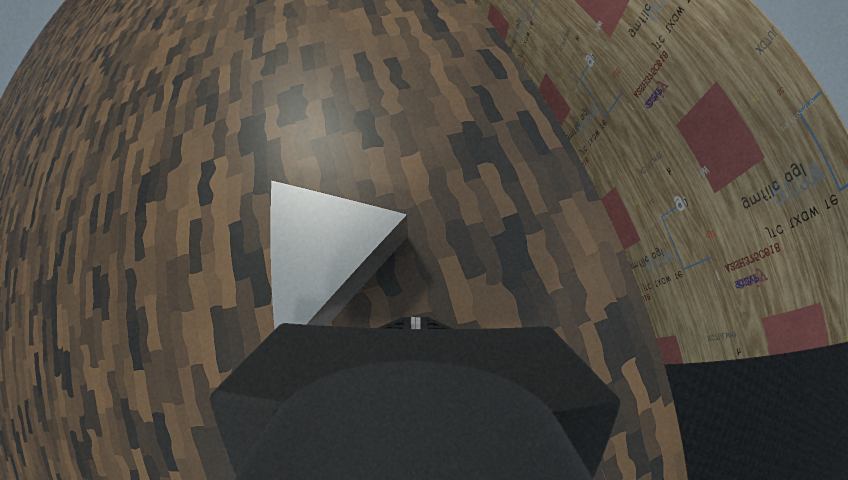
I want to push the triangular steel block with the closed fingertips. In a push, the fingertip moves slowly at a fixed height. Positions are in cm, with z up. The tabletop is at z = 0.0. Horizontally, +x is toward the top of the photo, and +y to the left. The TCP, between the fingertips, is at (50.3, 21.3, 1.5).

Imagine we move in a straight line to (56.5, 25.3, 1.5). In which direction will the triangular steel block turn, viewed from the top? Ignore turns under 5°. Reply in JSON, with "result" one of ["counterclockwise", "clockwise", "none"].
{"result": "counterclockwise"}
